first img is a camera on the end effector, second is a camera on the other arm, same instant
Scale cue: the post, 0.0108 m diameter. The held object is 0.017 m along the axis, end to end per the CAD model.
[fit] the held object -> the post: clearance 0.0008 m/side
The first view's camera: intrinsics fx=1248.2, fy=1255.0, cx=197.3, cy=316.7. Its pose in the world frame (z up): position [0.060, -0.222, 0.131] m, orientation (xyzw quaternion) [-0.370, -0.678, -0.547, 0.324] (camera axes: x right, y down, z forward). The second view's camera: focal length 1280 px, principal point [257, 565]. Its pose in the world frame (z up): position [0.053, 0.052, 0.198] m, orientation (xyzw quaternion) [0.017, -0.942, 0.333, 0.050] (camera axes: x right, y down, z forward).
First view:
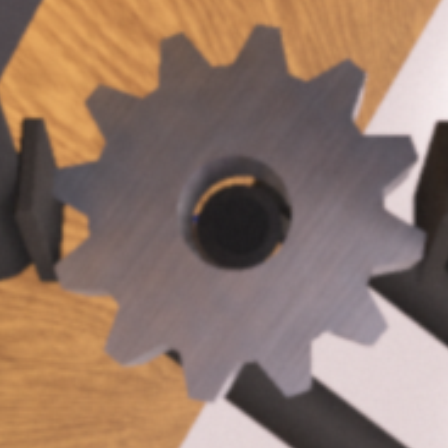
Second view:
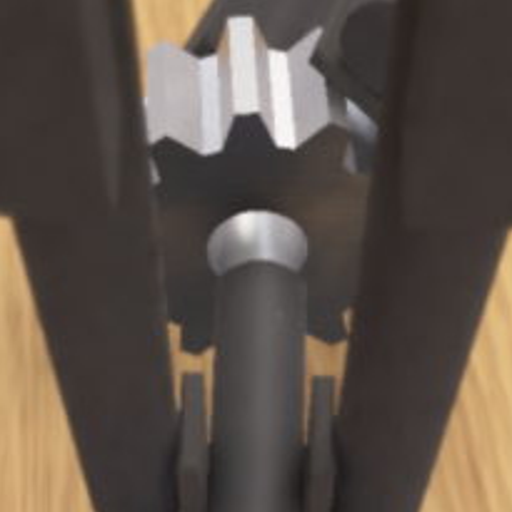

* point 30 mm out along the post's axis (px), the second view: [265, 98]
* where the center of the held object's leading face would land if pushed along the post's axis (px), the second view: [256, 276]
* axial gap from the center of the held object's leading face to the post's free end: 3.9 mm
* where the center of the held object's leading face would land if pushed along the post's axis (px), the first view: [240, 231]
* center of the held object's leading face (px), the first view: [242, 228]
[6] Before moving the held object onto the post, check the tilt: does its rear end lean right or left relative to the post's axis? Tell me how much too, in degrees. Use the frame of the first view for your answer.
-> left, 7°
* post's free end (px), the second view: [261, 278]
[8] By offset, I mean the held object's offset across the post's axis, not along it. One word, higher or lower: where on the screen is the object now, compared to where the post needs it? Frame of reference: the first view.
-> lower
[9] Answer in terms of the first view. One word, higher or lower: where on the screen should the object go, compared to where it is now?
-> higher
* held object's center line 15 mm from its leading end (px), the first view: [235, 214]
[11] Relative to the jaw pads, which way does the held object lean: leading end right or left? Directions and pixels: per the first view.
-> right
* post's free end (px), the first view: [240, 225]
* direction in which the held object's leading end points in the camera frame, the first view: [0.09, 0.02, 1.00]
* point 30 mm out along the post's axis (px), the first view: [261, 197]
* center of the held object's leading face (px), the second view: [257, 251]
